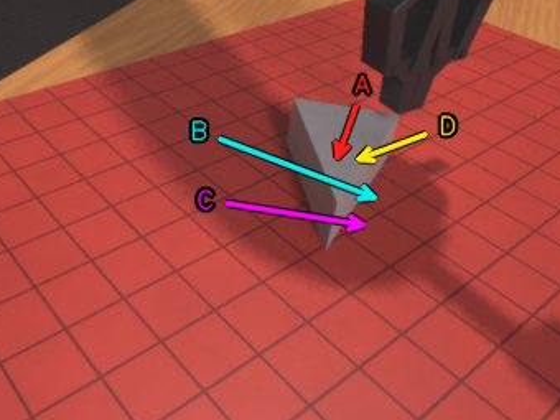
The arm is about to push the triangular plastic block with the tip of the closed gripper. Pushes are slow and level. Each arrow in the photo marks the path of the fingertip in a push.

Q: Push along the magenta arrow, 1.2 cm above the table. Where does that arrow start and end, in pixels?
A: From [227, 203] to [362, 224]

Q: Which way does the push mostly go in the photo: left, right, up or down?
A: right

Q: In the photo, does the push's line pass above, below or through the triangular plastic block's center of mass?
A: Below it

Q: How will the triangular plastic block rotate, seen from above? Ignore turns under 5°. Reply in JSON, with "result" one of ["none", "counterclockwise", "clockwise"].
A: {"result": "counterclockwise"}
